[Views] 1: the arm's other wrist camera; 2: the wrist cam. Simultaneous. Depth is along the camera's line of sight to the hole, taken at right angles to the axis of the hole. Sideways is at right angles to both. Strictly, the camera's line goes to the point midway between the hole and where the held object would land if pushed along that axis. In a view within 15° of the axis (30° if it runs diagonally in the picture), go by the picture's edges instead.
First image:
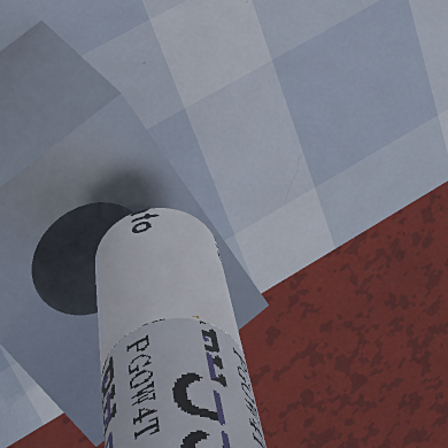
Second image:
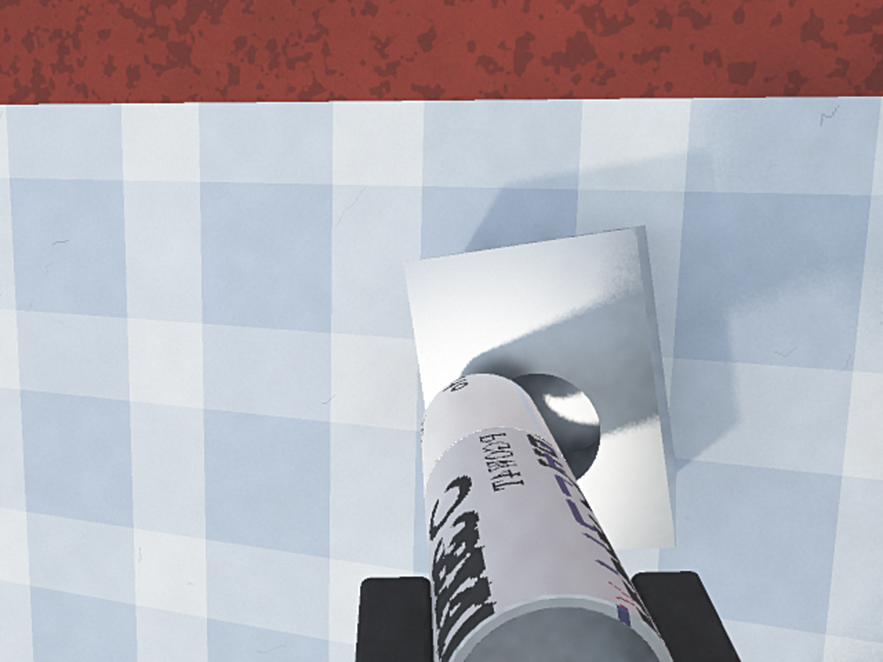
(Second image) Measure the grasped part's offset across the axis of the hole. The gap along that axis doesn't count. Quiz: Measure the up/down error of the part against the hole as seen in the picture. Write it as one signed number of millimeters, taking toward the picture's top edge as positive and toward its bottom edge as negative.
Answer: +1 mm

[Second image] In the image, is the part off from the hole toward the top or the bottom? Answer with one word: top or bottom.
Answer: top

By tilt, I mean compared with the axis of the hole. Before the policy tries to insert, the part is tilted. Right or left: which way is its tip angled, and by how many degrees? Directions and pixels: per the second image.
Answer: Left, 18 degrees

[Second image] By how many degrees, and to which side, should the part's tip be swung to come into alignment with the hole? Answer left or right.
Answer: 18 degrees, right

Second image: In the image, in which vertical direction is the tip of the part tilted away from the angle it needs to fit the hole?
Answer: Up

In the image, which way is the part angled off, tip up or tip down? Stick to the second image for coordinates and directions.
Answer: Tip up

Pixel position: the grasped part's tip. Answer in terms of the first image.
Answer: [157, 259]

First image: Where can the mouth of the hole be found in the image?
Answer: [92, 259]

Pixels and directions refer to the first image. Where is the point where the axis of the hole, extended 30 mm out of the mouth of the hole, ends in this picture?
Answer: [172, 370]

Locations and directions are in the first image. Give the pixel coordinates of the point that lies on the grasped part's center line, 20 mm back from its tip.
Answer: [169, 346]

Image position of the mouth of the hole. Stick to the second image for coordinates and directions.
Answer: [539, 432]

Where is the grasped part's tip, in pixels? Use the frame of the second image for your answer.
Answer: [481, 431]

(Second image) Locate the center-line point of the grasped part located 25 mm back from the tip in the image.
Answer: [499, 496]

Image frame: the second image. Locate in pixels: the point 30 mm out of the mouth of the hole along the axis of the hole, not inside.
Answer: [499, 494]

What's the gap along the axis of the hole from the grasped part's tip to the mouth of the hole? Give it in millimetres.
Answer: 7 mm

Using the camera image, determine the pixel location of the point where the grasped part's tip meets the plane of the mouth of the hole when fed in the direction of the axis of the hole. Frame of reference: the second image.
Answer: [490, 420]

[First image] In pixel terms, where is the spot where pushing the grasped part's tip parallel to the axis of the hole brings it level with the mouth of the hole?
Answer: [140, 239]

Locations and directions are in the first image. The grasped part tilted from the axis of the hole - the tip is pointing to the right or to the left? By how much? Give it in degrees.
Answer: 18 deg right

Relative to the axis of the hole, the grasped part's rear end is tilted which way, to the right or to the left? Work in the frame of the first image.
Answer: left
